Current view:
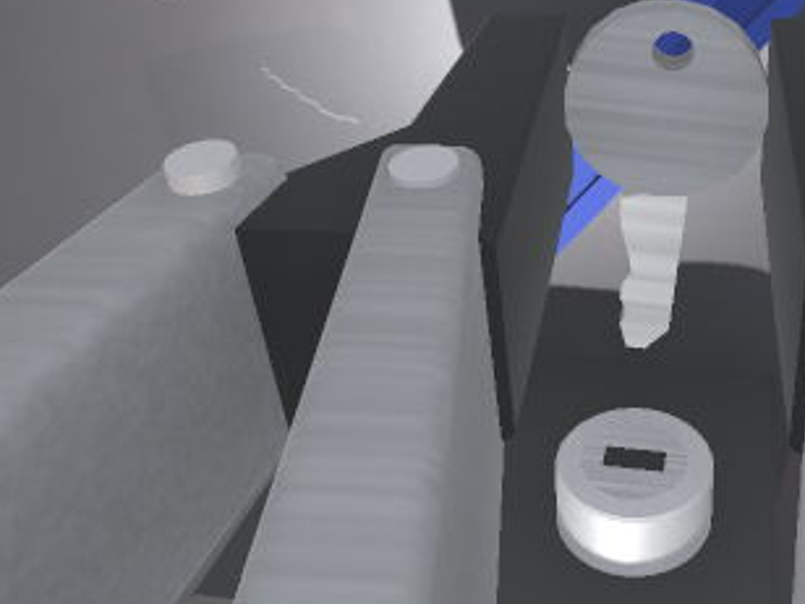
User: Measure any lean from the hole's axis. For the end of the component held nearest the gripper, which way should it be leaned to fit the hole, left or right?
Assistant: left
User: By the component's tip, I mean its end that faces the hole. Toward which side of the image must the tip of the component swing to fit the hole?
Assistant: Right
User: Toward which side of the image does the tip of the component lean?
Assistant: Left
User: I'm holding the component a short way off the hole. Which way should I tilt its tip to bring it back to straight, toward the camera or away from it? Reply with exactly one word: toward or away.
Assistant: toward
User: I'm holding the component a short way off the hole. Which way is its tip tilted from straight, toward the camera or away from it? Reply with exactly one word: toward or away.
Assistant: away
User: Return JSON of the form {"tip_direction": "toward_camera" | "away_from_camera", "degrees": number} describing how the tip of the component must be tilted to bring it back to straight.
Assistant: {"tip_direction": "toward_camera", "degrees": 5}
